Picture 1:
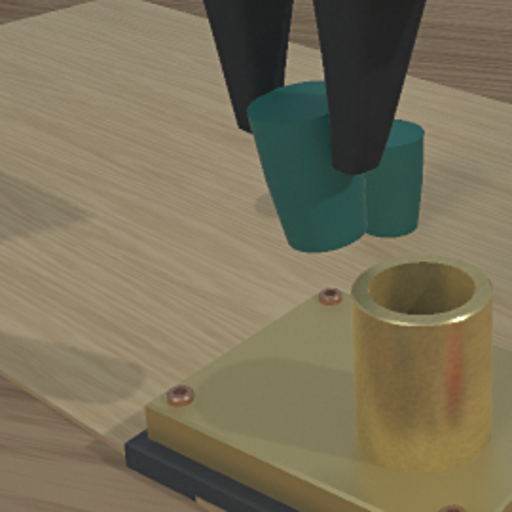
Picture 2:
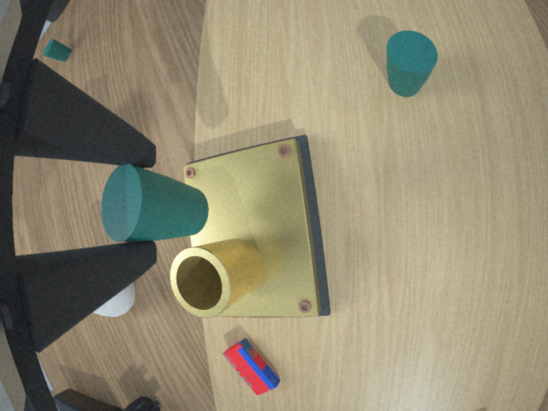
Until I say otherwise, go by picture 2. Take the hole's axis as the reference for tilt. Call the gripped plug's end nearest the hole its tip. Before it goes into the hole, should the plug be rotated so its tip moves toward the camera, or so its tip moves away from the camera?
It should be rotated so its tip moves away from the camera.
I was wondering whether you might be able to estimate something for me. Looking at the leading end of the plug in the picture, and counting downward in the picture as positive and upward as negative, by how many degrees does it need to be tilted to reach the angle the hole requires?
-6.5°
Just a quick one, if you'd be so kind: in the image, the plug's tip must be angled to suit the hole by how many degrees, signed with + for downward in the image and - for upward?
-6.5°
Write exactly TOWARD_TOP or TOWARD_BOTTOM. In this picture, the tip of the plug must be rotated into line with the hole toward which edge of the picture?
TOWARD_TOP
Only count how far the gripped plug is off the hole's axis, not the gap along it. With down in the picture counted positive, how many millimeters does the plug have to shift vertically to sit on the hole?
27 mm
